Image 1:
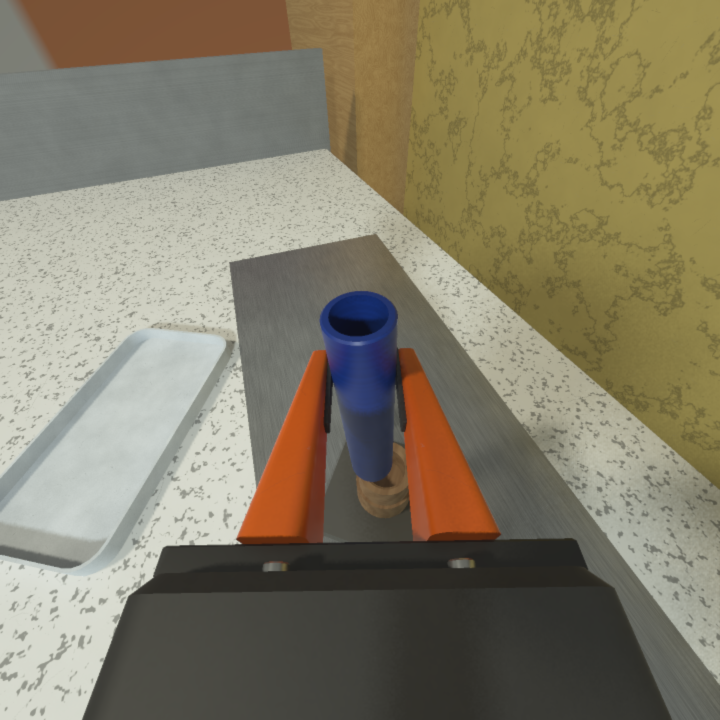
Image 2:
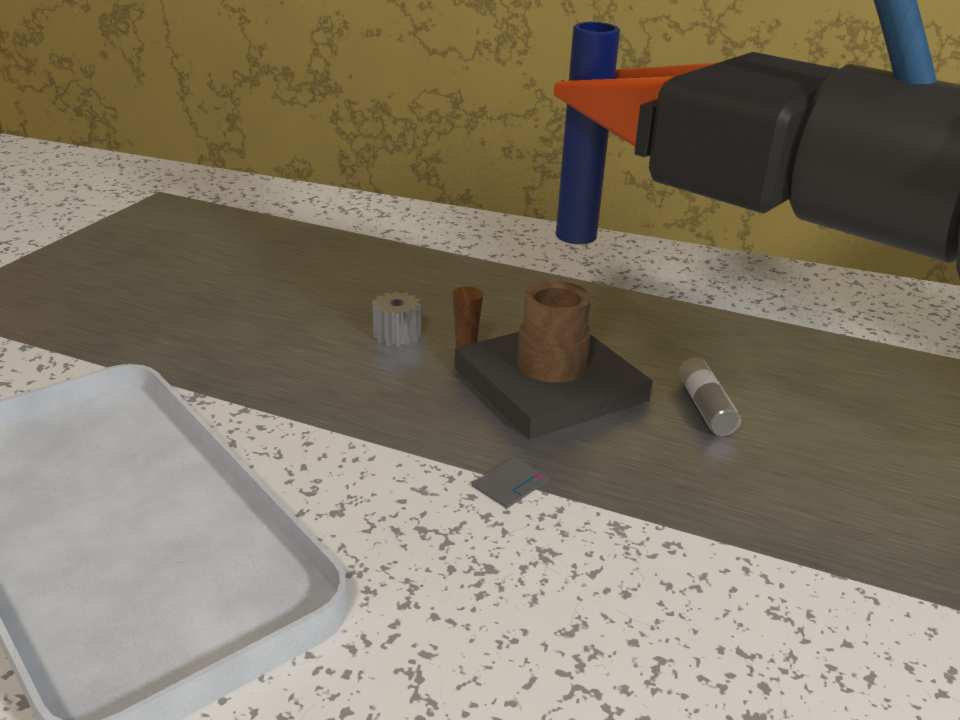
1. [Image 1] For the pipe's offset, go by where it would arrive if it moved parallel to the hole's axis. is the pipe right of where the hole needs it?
no
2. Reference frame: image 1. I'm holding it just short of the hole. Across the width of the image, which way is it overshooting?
To the left.
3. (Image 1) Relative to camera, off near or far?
Near
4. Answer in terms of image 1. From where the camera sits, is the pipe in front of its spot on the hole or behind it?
in front
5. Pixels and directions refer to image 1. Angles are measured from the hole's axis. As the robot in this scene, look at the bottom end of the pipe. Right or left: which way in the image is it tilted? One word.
right
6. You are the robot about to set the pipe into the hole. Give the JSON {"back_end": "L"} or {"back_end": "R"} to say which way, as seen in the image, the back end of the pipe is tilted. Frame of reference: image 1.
{"back_end": "L"}
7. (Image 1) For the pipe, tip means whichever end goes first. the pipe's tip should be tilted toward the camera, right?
yes
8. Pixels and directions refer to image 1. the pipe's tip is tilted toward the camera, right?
no
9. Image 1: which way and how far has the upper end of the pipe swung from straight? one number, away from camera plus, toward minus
-1.9°
